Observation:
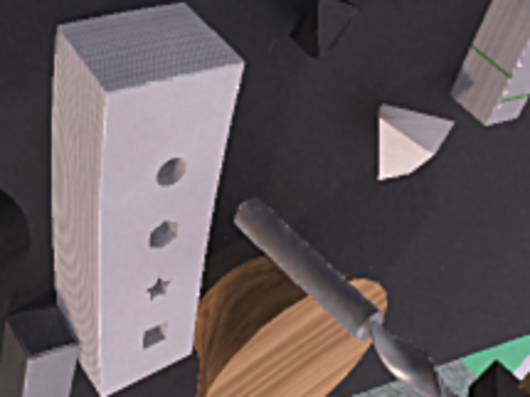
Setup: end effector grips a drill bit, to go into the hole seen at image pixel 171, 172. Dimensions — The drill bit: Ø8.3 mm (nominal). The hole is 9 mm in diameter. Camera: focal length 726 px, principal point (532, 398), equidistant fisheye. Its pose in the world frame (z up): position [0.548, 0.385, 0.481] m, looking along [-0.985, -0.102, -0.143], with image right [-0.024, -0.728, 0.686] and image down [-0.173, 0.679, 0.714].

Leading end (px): (246, 210)
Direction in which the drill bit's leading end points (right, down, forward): [-0.74, -0.66, 0.11]
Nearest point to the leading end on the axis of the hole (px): (217, 229)
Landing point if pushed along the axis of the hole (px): (199, 154)
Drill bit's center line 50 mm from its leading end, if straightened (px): (374, 356)

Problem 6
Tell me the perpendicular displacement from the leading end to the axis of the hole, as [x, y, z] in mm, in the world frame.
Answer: [2.5, 8.1, 0.0]

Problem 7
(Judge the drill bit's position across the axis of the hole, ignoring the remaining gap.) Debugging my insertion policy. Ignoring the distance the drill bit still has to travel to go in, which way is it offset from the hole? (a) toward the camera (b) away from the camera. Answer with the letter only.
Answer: b

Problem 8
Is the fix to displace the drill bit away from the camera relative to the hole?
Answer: No

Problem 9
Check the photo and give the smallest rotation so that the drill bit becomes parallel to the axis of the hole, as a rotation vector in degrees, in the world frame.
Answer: [-5, 1, 0]

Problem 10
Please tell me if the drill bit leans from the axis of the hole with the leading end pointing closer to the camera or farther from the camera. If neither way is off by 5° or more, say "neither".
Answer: neither

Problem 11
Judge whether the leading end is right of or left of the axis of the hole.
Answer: Right

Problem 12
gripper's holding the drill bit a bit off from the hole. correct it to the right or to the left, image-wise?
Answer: to the left

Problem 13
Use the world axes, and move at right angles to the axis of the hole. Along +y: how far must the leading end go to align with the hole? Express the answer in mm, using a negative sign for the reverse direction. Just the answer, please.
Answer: 8.1

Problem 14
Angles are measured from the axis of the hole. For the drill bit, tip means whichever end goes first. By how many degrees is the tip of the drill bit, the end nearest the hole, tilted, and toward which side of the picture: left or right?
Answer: 4.6° to the left

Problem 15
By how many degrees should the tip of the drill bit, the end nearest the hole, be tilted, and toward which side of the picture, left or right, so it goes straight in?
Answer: 4.6° to the right
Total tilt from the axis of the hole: 4.7°
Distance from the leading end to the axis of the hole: 8.5 mm
